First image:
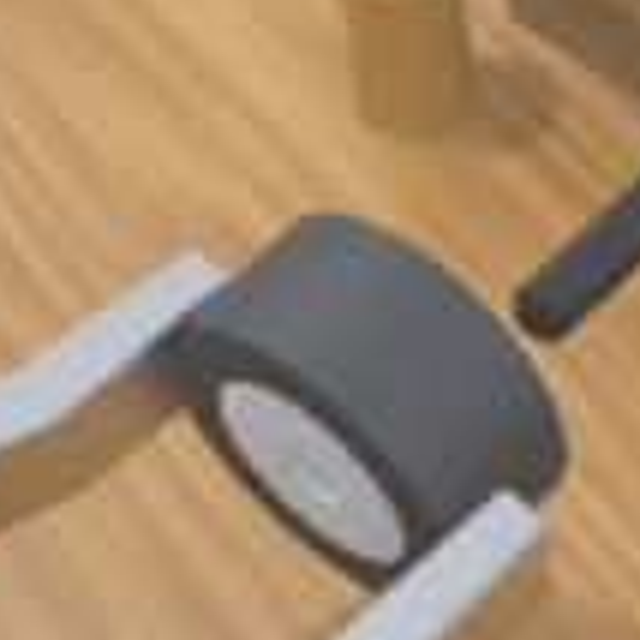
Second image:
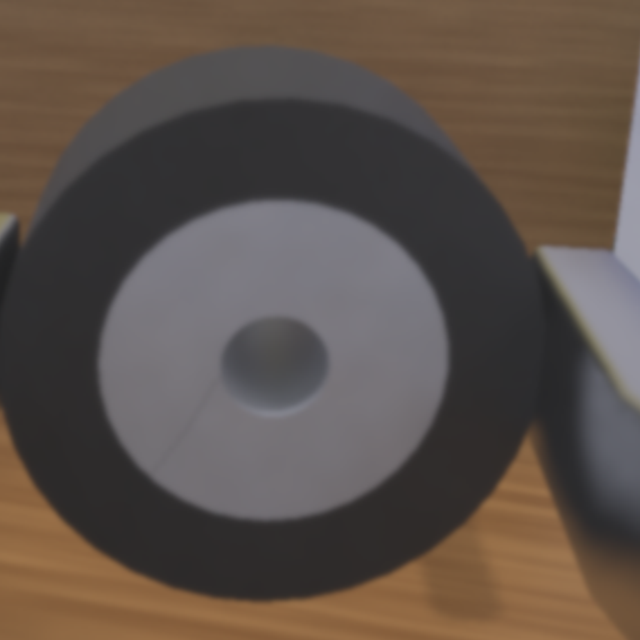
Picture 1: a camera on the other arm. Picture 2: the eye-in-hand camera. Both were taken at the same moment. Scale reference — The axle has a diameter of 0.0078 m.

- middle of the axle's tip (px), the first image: (528, 325)
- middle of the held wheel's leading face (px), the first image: (427, 356)
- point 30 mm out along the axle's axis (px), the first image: (341, 499)
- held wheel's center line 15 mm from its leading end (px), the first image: (339, 446)
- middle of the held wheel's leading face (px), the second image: (260, 268)
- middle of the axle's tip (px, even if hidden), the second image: (320, 231)
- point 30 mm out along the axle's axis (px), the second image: (342, 365)
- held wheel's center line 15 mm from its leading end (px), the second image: (271, 340)
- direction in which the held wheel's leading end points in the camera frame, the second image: [-0.06, -0.28, 0.96]
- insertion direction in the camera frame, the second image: [-0.02, -0.27, 0.96]
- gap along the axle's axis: 10.1 mm
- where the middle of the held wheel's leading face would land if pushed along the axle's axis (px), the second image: (259, 231)
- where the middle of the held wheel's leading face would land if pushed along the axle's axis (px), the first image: (489, 300)
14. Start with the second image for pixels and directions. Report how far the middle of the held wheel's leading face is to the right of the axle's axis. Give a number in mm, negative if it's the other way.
-5.9
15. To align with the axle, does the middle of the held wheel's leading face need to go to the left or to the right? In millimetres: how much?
right, 5.9 mm
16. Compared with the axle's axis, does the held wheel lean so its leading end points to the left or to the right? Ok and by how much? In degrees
left, 2.7°
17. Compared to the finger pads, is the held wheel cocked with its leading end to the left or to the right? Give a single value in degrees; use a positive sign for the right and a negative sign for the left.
-5.1
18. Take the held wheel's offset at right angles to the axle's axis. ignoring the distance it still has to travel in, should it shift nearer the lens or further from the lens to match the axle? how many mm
further from the lens, 0.6 mm
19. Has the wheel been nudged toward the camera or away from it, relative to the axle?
Toward it
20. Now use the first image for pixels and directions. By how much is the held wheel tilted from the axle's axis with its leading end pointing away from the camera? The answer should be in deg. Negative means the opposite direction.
0.9
